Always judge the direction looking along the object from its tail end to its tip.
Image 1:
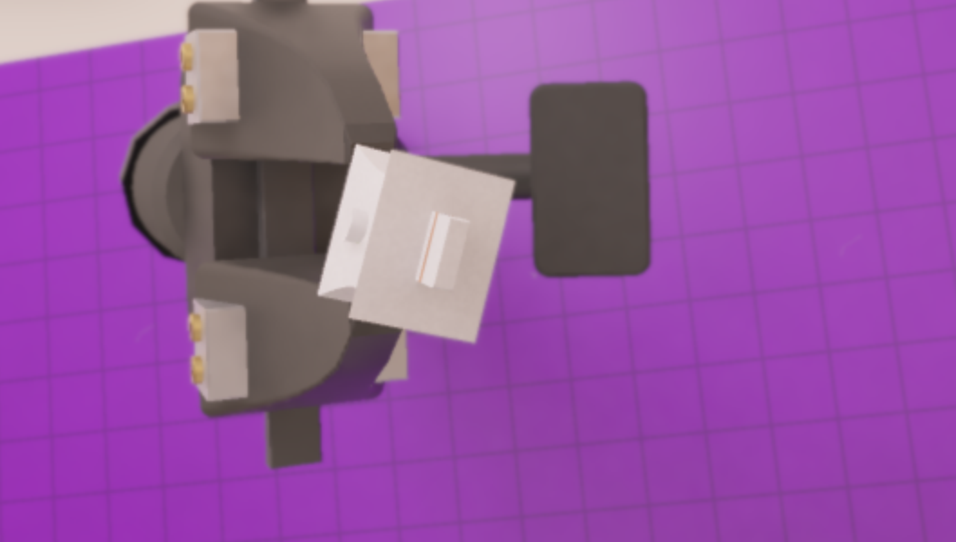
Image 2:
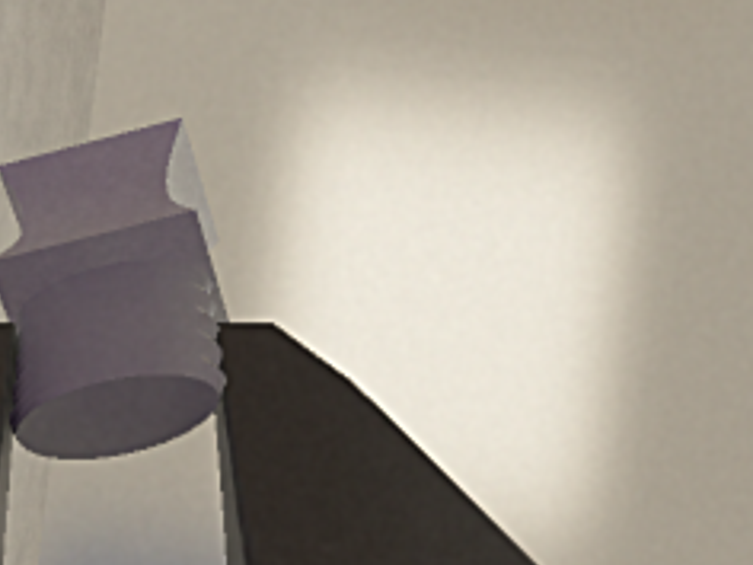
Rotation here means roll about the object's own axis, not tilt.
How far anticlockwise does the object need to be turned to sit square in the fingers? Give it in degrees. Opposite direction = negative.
-16
